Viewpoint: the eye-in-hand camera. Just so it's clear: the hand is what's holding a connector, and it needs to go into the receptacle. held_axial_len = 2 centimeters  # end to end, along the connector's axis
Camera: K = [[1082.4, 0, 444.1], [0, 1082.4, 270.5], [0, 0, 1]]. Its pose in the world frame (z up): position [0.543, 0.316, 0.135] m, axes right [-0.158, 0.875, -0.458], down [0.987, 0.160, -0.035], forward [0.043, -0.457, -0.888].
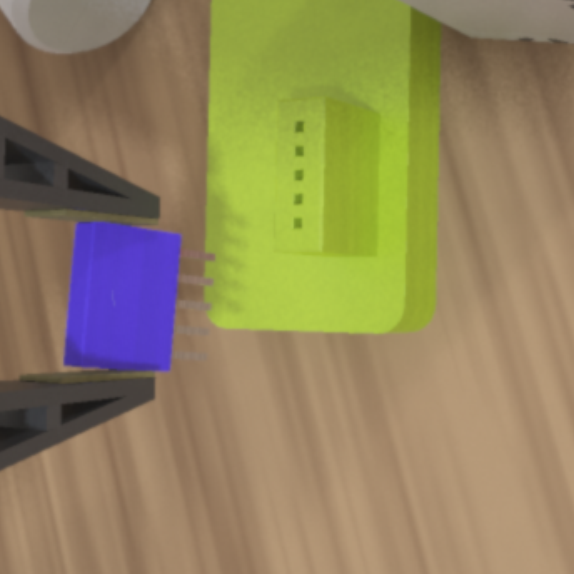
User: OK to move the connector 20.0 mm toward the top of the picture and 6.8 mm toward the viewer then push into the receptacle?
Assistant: No. Swing the connector's back end 3° toward the bottom of the picture and 14° toward the viewer, pivoting on its leading end. Then make that move, and push it straight in.
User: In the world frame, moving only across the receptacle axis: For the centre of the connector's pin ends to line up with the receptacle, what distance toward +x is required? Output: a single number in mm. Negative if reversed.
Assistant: -20.4
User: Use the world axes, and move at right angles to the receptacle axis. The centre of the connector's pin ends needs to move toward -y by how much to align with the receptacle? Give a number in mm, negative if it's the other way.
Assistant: -5.4
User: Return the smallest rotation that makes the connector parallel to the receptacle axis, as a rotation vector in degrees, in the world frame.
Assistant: [-15, 2, 0]
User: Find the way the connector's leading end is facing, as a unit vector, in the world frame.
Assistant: [0.04, 0.25, -0.97]
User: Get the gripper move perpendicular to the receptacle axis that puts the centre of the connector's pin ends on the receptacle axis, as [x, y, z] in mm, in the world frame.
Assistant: [-20.4, 5.4, 0.0]
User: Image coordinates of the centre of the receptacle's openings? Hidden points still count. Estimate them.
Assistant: [297, 174]
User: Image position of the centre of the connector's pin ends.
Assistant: [209, 306]
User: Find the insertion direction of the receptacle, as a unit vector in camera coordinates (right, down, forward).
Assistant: [0.46, 0.03, 0.89]
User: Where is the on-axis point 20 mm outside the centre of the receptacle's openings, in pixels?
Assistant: [207, 157]
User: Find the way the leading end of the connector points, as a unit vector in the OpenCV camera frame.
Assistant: [0.66, 0.11, 0.75]
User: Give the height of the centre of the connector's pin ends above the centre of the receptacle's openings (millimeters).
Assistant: 8.7 mm
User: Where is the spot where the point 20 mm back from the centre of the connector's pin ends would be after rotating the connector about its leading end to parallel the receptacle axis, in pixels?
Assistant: [104, 306]
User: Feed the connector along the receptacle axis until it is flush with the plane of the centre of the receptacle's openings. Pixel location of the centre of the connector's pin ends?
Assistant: [247, 307]
